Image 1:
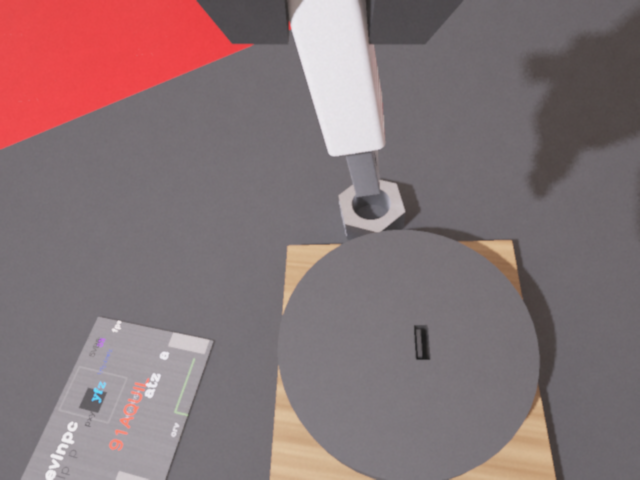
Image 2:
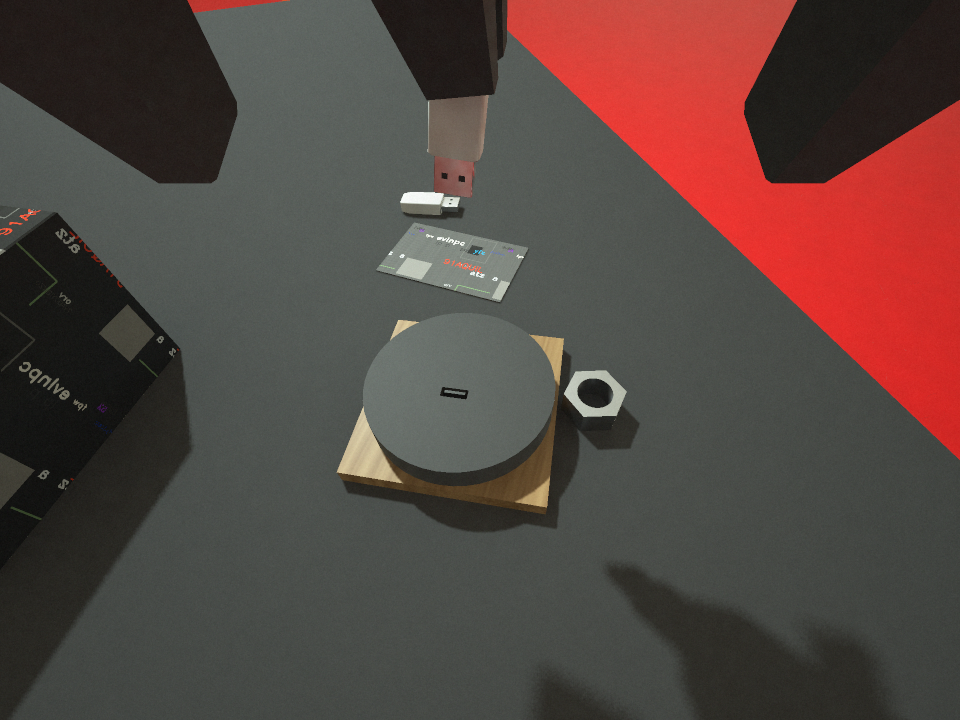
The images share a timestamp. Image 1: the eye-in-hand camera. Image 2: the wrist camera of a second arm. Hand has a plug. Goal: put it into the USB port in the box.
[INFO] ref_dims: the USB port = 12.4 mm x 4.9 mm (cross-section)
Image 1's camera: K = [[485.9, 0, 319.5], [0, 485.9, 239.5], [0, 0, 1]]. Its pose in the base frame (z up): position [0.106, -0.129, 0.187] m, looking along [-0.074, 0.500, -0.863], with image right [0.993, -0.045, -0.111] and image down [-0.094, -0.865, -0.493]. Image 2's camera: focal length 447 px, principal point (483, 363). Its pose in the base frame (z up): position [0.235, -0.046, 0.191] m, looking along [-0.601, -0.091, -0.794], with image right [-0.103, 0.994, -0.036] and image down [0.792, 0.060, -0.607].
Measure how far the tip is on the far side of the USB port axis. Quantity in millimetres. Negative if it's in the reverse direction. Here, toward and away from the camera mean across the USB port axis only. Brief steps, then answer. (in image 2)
Image 2: tip at (453, 192), USB port at (454, 393)
Image 1: tip at (367, 172), USB port at (422, 342)
Let g be the gap along the axis, d the offset away from image 2's camera, and s the offset to the right in image 2
s ≈ 9.1 mm
In image 2 it looks 62.0 mm out along the axis: 0.56 g + 0.83 d - 0.03 s = 62.0
In image 1 it looks 28.2 mm out along the axis: 0.32 g - 0.53 d + 0.79 s = 28.2
Solving: g = 89.7 mm, d = 14.5 mm
Final answer: 14.5

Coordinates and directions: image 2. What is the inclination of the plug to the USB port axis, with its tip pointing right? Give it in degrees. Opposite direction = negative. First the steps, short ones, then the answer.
Tip at (453, 192)
20 mm back along its center line: (457, 123)
If it were straight, that would be at (447, 126)
The difference has a component of 10.7 px right
At about 3.58 px/mm, that's 10.7 / 3.58 = 3.0 mm
Its back end leans asin(3.0 / 20) = 9° that way, so its tip points left
Final answer: -9

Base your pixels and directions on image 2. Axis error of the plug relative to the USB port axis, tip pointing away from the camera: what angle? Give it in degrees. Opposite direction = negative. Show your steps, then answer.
If it were straight, the plug would be seen about 59° from end-on
It's seen about 64° from end-on
Its back end leans 64 - 59 = 5° farther from the camera, so its tip points closer to the camera
Final answer: -5

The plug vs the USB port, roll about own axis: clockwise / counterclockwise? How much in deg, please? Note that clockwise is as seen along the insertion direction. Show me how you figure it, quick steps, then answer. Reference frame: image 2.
Across its tip, its midline runs from (434, 189) to (472, 195)
Matched to the USB port, that would run from (434, 188) to (472, 195)
So it's rolled about 2° counterclockwise
Final answer: 2 deg counterclockwise

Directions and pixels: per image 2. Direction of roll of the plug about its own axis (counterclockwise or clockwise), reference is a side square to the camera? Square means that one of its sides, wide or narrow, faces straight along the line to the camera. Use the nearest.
Clockwise
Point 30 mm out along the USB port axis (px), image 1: (429, 309)
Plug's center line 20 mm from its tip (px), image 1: (347, 85)
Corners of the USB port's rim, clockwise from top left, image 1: (413, 324), (427, 324), (430, 360), (415, 360)
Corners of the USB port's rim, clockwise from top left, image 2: (442, 386), (468, 390), (466, 399), (439, 395)
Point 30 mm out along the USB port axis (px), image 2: (447, 351)
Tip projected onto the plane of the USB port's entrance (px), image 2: (470, 366)
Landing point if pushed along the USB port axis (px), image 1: (374, 330)

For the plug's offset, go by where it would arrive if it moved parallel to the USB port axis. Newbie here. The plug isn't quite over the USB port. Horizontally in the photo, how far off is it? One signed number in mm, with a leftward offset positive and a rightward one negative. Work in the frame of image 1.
+16.6 mm
